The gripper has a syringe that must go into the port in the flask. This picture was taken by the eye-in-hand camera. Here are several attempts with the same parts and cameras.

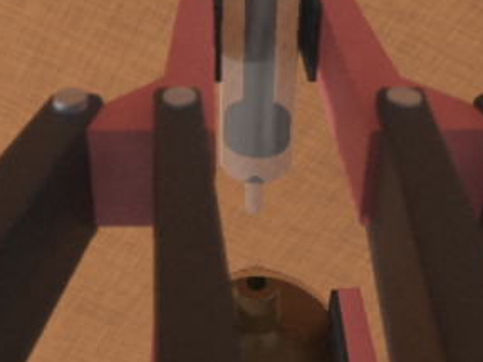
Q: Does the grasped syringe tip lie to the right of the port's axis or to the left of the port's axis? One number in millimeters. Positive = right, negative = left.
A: 0.0

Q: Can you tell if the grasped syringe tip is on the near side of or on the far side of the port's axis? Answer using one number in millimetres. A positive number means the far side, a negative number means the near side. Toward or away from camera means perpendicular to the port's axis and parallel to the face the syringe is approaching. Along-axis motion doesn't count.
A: -1.4

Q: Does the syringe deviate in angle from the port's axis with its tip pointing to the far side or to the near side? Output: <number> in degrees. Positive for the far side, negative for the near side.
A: -2

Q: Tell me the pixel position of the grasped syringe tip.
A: [253, 209]

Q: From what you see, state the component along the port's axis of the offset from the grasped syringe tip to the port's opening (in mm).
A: 27.6

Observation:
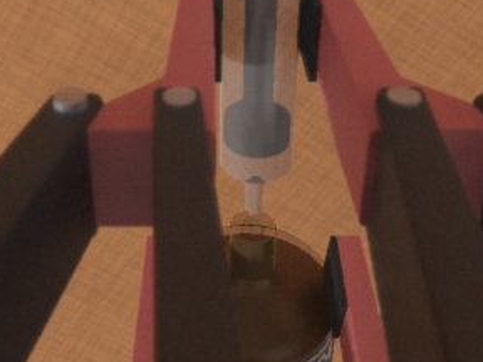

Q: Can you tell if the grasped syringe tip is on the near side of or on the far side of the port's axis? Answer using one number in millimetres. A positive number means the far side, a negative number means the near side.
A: -3.7

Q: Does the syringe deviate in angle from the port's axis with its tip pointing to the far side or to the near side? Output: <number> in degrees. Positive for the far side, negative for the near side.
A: 0

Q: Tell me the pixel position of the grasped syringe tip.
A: [253, 209]

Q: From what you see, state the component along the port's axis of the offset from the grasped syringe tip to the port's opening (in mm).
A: 8.7

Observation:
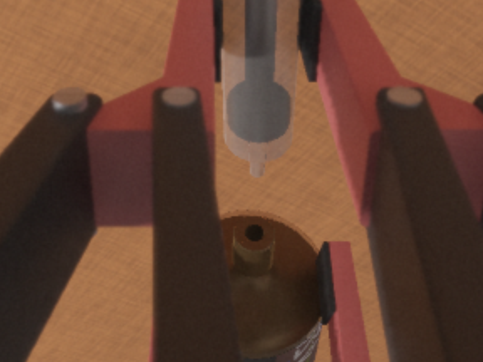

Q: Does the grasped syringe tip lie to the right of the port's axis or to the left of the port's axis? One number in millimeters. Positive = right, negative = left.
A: -0.4

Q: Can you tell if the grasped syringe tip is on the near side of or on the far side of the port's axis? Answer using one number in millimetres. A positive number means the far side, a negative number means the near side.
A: +1.5

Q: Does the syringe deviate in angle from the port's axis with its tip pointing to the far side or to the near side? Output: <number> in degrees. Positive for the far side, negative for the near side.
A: +2

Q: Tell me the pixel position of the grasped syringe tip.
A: [257, 171]

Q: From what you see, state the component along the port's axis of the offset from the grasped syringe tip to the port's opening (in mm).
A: 25.6
